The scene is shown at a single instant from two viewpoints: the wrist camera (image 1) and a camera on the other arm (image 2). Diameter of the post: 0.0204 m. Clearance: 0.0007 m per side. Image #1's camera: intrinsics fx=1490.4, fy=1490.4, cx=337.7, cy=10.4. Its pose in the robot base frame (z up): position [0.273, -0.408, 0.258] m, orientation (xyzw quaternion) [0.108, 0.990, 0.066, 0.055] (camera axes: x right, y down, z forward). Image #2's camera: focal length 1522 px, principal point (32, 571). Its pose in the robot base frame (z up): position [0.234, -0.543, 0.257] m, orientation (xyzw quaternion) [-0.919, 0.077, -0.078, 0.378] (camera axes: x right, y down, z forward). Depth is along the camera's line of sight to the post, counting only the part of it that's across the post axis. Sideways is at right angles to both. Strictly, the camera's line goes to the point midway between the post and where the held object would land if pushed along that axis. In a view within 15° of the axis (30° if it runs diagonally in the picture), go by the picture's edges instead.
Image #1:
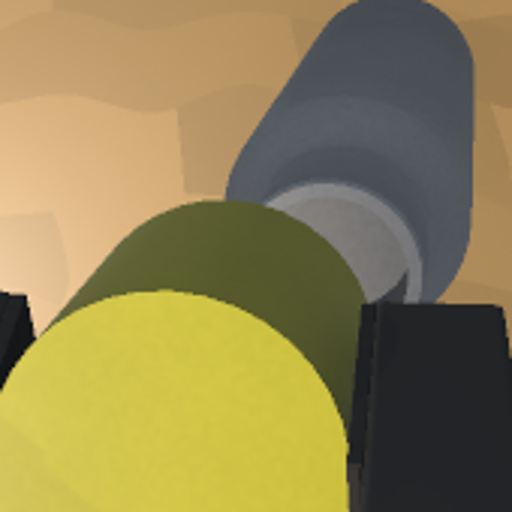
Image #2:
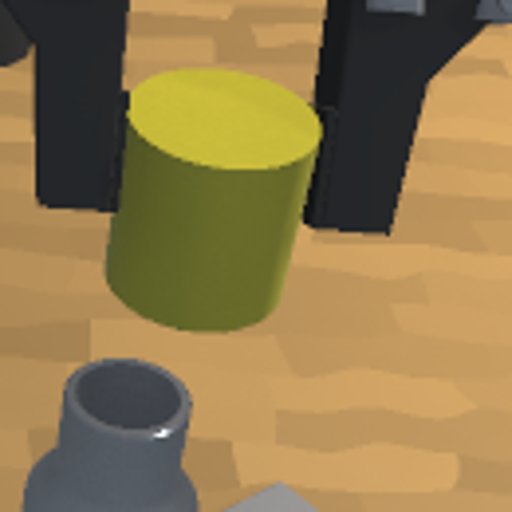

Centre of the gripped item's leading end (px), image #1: (228, 343)
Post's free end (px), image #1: (327, 275)
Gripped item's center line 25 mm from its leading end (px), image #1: (170, 462)
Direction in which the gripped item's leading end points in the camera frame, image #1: [0.09, -0.12, 0.99]
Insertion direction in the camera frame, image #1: [0.09, -0.14, 0.99]
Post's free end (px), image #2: (128, 395)
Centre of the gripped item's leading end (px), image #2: (193, 279)
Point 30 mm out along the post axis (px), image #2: (155, 230)
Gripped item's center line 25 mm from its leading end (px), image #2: (222, 124)
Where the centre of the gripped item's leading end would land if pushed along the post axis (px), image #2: (169, 403)
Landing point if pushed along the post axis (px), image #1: (265, 262)
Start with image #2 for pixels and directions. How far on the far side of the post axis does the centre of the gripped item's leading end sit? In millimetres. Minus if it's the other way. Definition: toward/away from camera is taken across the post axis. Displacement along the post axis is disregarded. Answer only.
-0.3
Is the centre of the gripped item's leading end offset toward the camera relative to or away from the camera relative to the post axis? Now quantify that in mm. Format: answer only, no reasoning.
Toward, 0.3 mm
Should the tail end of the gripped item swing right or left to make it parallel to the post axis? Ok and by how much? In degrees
0°
